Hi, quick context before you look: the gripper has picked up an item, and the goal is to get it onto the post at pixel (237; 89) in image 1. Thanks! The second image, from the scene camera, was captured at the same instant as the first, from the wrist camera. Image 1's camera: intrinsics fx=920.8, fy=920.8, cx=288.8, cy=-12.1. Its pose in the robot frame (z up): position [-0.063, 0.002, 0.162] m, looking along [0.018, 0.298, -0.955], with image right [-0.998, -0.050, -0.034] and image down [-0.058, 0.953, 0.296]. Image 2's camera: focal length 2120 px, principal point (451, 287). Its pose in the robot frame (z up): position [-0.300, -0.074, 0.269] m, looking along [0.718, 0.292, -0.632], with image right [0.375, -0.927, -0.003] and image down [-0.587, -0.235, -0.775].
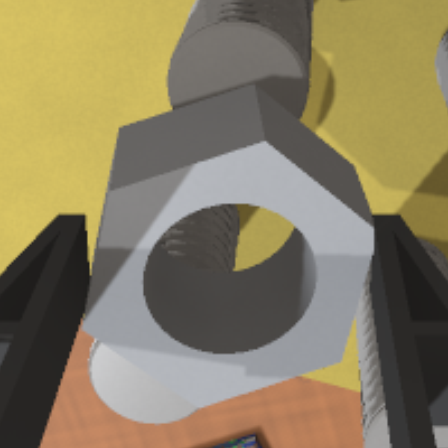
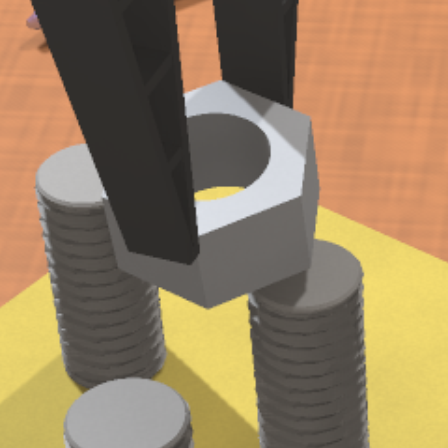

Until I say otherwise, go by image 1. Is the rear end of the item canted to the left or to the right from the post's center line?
right
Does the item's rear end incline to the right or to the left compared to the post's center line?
right
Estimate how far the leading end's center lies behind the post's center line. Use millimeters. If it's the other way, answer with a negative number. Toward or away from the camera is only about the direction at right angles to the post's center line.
+16
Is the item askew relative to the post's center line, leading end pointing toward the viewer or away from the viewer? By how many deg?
2° away
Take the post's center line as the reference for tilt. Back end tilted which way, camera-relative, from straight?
Toward the camera.
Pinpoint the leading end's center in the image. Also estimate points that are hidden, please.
(224, 206)
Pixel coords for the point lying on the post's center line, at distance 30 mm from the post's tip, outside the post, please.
(211, 205)
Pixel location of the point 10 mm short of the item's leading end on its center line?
(228, 247)
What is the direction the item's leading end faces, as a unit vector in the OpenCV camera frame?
[-0.11, -0.29, 0.95]
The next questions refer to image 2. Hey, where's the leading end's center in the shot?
(220, 229)
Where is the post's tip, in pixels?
(304, 272)
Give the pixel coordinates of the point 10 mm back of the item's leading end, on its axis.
(213, 186)
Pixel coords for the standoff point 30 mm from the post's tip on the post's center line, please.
(295, 123)
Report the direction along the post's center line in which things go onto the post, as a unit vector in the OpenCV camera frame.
[0.00, 0.77, 0.63]
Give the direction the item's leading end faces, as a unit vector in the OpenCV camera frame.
[0.05, 0.68, 0.73]
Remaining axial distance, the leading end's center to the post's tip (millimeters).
4 mm
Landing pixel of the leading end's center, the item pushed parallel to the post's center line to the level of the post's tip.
(222, 247)
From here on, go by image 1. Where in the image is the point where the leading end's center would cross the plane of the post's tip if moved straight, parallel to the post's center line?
(227, 192)
